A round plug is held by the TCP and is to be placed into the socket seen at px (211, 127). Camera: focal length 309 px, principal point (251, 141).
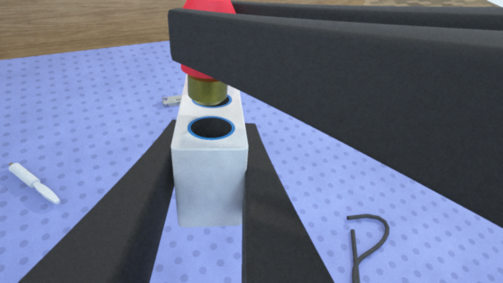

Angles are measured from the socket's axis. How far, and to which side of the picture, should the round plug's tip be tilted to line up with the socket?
2° to the right

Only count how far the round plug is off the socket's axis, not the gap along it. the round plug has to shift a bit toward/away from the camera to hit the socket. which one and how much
toward, 11.7 mm

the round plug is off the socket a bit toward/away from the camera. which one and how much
away, 11.7 mm

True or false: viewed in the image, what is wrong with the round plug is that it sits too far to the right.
False
